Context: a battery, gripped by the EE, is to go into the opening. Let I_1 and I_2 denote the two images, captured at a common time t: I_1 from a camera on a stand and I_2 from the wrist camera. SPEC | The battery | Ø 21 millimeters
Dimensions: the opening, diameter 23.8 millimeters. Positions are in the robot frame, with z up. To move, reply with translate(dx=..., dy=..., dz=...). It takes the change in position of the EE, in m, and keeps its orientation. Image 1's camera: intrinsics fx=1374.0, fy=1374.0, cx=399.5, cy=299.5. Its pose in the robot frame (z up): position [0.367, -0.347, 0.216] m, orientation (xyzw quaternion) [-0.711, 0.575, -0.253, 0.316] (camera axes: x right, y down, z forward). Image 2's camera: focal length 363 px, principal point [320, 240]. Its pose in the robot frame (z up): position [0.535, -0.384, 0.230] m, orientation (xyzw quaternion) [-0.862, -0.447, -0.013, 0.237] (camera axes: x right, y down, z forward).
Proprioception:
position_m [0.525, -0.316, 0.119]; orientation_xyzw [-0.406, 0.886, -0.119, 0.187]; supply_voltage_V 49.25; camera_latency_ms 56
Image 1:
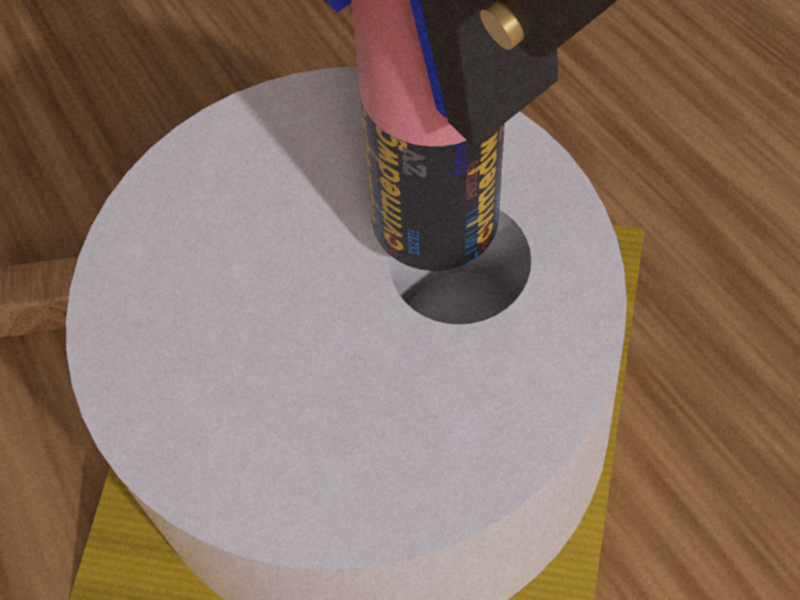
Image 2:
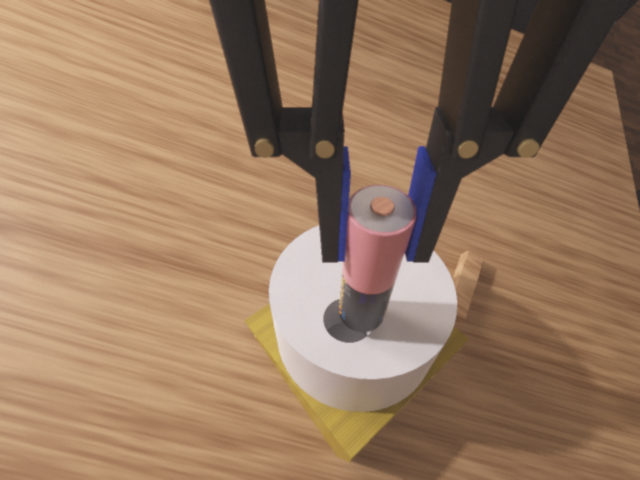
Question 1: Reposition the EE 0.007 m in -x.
translate(dx=-0.007, dy=0.000, dz=0.000)

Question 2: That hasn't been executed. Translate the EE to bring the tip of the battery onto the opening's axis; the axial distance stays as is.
translate(dx=-0.003, dy=-0.005, dz=-0.001)
